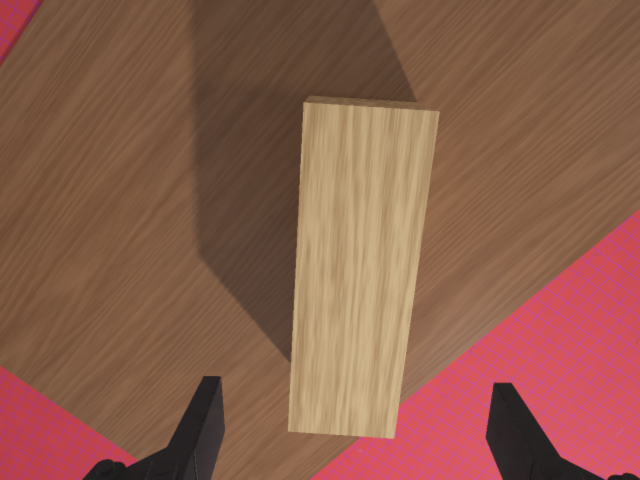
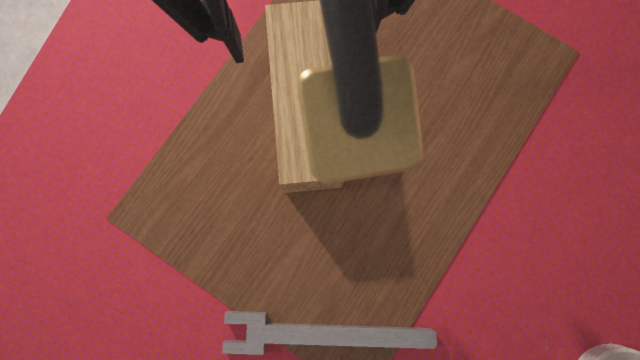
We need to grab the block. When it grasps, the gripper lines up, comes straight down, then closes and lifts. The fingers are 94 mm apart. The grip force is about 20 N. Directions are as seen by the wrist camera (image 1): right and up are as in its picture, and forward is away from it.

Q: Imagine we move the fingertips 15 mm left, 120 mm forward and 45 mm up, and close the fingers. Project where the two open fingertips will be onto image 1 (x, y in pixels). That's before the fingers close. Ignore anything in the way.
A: [238, 262] and [394, 264]

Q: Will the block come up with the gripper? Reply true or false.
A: false

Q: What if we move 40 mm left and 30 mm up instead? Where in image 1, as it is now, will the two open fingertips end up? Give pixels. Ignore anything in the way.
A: [111, 321] and [376, 326]

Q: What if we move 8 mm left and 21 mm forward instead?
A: [215, 386] and [451, 391]

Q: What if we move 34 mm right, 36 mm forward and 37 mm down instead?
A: [319, 461] and [539, 467]

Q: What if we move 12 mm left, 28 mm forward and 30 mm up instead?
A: [208, 309] and [436, 314]

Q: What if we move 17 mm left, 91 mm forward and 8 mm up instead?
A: [225, 332] and [398, 336]

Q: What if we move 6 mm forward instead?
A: [226, 398] and [483, 404]

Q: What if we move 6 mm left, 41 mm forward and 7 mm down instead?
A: [228, 388] and [442, 393]

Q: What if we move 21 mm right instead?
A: [282, 404] and [549, 410]
